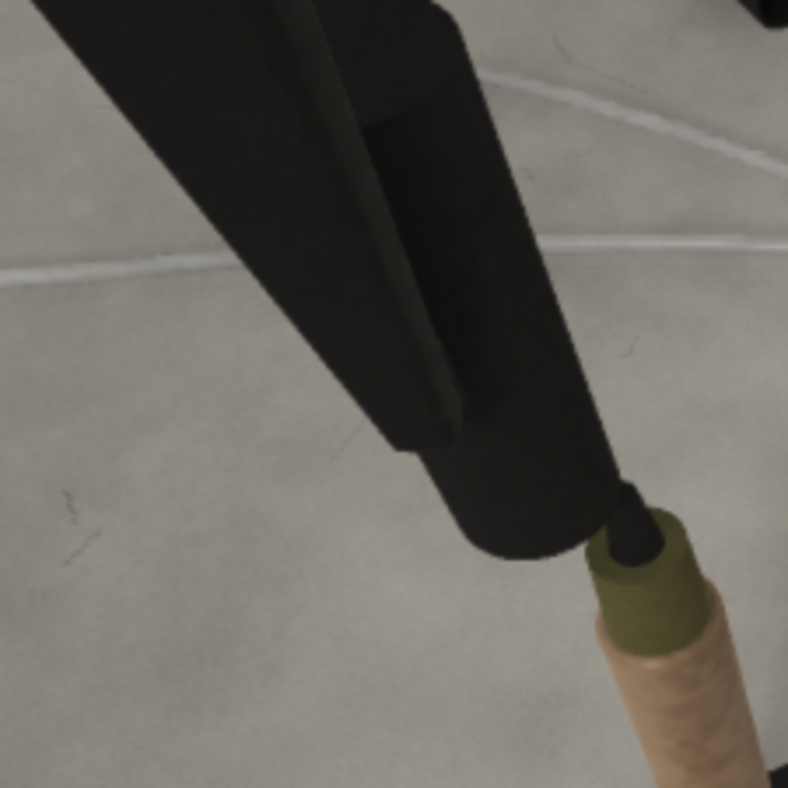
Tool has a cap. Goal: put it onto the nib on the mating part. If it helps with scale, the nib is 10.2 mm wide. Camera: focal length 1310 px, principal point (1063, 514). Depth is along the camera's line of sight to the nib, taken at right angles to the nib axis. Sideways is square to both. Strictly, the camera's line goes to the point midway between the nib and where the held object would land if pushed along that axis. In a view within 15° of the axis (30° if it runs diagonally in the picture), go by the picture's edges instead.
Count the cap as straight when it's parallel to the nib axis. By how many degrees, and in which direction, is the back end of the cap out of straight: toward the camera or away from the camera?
4°, toward the camera

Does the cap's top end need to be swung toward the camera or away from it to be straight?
The top end needs to be swung away from the camera.

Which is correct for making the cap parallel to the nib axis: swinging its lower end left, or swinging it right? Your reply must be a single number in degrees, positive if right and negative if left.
-1

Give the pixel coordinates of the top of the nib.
(619, 493)

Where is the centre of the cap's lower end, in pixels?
(539, 495)

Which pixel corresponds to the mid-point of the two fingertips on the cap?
(448, 329)

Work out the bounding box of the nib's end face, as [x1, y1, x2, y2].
[602, 480, 637, 507]

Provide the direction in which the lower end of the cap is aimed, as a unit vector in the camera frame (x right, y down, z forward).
[-0.06, 0.57, 0.82]

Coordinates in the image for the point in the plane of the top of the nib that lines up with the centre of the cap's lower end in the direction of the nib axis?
(541, 500)

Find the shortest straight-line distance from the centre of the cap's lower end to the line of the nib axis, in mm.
6.6 mm
